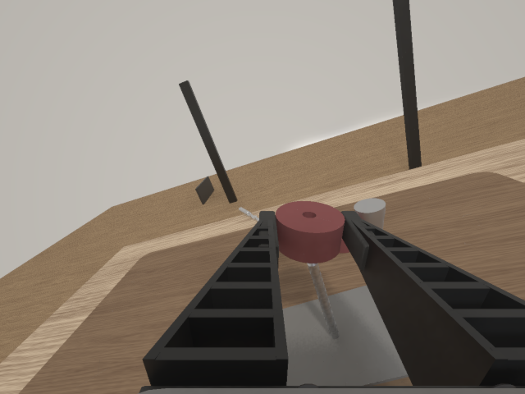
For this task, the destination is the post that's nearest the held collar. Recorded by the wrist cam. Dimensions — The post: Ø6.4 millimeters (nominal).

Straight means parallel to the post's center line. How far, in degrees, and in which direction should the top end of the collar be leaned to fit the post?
19° to the left

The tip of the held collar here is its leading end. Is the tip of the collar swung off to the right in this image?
No.

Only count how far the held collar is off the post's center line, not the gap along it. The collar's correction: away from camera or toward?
Away from the camera.
